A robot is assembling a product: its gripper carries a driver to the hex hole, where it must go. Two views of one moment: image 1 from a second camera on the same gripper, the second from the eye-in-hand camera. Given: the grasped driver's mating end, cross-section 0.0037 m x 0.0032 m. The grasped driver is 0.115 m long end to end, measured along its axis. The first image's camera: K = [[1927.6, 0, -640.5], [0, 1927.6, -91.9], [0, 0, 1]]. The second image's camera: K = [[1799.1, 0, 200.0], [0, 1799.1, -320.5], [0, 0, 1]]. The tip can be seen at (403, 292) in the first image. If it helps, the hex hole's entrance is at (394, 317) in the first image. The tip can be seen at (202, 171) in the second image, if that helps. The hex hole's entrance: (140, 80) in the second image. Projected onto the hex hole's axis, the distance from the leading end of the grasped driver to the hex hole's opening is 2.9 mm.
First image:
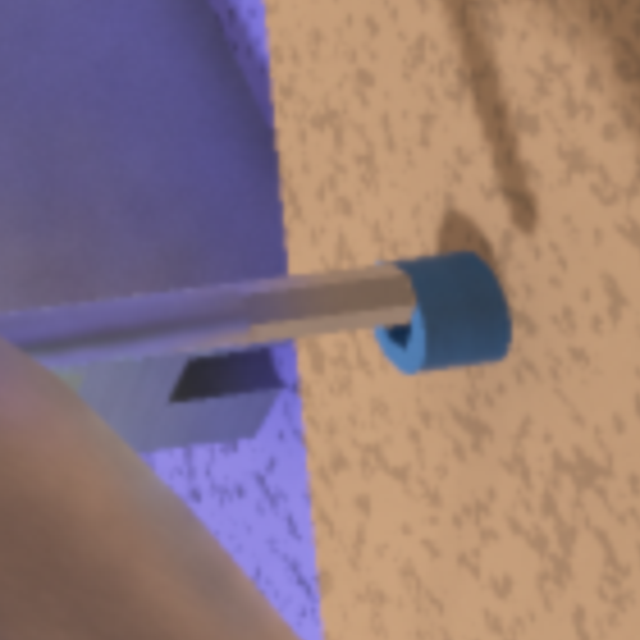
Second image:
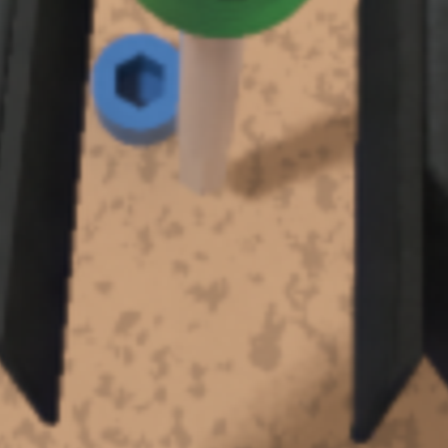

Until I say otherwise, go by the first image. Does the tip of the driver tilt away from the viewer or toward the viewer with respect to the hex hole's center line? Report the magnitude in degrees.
2° toward
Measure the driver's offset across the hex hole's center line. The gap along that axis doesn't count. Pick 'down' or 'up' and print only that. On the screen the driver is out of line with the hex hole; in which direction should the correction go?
down
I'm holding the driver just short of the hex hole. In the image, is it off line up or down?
up
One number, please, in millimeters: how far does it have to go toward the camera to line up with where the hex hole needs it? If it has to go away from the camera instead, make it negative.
-8.4 mm
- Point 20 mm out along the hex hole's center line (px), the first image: (86, 361)
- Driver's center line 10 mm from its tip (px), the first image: (236, 313)
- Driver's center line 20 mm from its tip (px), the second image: (208, 88)
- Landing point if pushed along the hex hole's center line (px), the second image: (201, 179)
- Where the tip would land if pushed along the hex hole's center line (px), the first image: (451, 285)
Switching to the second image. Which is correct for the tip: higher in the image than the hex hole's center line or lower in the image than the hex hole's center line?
Lower
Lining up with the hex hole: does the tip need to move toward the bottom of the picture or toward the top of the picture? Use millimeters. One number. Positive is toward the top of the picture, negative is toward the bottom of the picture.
7.2
